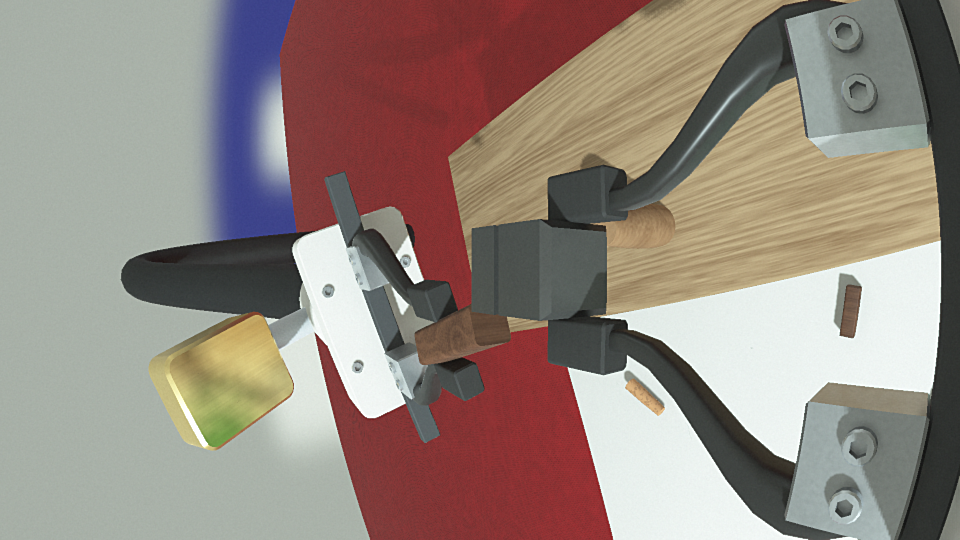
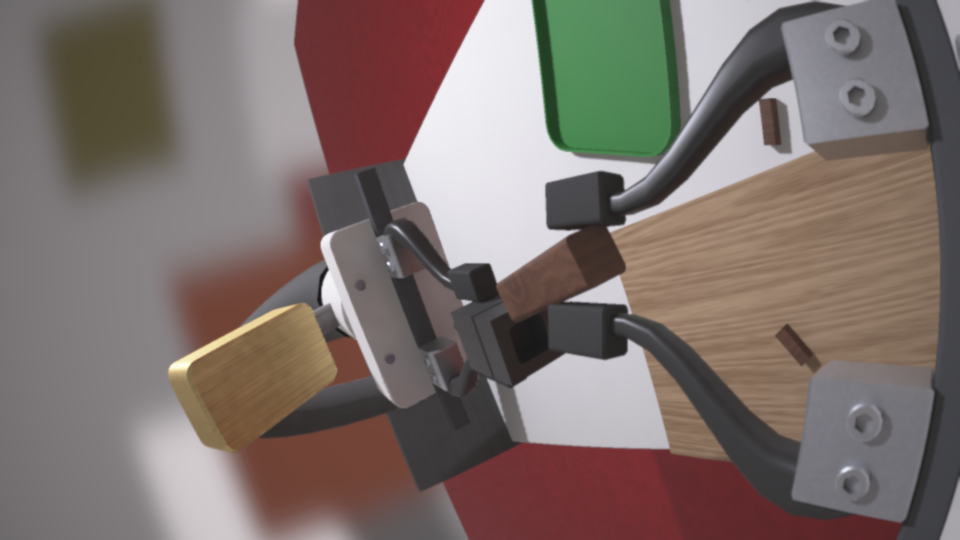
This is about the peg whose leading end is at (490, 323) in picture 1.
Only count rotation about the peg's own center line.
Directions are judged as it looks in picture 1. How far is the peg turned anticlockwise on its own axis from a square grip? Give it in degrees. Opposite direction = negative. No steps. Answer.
-19
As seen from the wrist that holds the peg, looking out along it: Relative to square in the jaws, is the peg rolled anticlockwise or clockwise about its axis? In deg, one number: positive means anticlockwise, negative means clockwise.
19
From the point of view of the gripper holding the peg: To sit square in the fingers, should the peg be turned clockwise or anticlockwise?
clockwise
